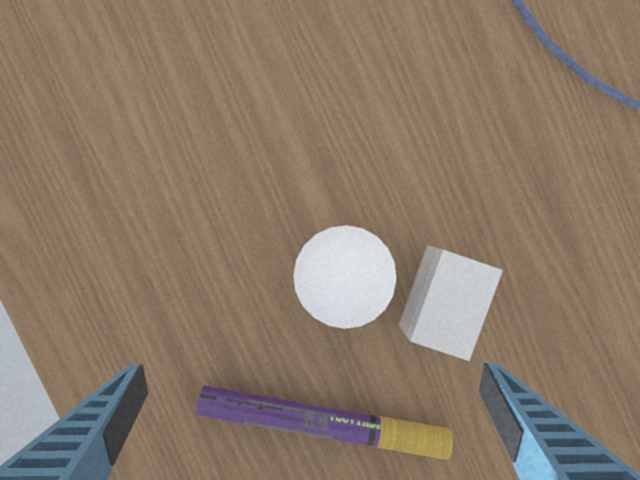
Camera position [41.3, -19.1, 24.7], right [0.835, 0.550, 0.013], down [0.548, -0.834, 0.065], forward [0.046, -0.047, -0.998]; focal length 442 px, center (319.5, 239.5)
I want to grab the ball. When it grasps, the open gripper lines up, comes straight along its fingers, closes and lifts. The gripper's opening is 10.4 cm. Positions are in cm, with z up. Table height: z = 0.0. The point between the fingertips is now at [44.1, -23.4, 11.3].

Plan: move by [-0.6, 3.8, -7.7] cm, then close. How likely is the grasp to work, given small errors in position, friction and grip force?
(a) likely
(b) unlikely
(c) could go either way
c
